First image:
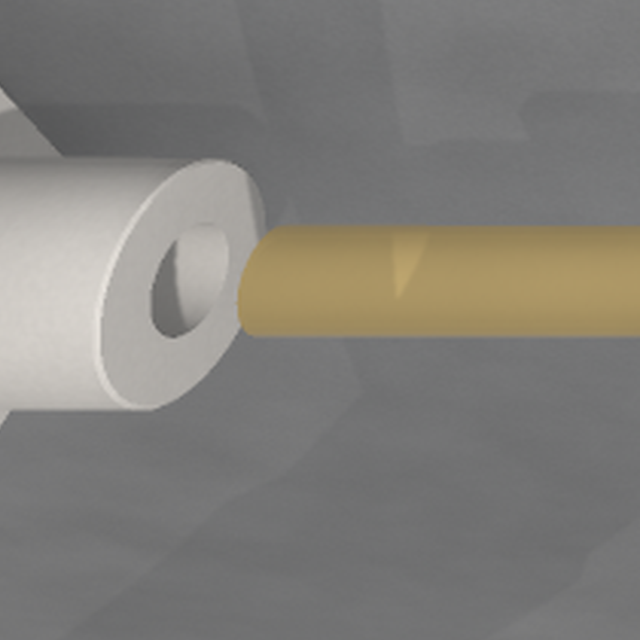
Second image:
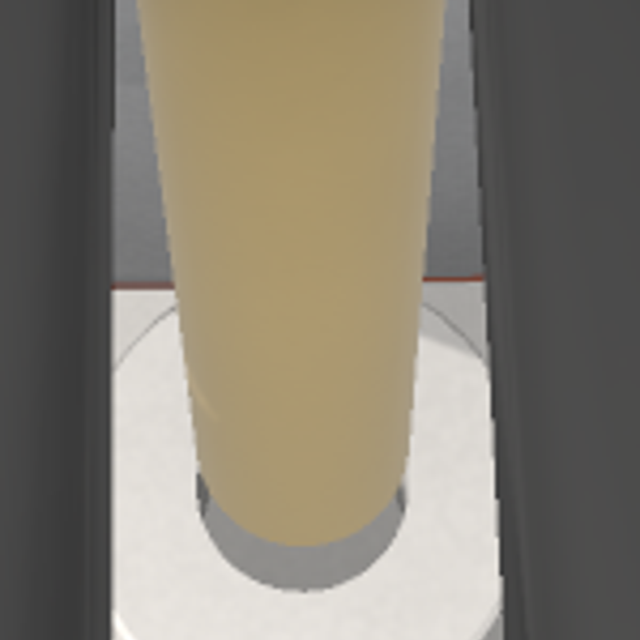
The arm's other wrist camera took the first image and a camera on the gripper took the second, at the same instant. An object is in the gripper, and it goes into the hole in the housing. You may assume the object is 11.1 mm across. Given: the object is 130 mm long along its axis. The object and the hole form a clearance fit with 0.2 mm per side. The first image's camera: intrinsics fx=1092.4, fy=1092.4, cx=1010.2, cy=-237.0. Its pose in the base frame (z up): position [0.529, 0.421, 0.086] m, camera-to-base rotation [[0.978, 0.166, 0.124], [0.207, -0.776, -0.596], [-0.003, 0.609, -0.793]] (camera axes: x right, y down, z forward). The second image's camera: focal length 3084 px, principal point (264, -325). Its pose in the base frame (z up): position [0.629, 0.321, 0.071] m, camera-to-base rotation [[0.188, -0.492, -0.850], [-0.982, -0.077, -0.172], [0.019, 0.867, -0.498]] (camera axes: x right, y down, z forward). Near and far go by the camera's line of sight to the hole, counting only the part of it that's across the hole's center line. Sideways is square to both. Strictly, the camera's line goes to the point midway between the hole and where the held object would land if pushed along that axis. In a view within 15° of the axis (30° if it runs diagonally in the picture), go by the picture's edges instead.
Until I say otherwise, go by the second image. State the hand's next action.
It's lined up and straight, so push it straight in.
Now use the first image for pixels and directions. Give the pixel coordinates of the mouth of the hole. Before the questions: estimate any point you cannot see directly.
(191, 278)
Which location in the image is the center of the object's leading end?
(272, 279)
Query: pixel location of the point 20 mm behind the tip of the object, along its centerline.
(454, 279)
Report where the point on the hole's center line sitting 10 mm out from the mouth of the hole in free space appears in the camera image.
(282, 279)
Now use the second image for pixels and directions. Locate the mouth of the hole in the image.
(302, 484)
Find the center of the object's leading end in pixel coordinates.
(302, 438)
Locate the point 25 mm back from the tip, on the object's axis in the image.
(298, 278)
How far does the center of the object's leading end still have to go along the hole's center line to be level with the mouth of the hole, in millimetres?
8.9 mm
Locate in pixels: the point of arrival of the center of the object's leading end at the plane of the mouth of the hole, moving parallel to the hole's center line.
(303, 484)
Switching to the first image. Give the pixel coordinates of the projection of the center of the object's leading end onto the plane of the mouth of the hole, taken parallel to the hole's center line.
(191, 279)
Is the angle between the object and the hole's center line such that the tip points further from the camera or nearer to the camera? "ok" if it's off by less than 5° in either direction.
ok
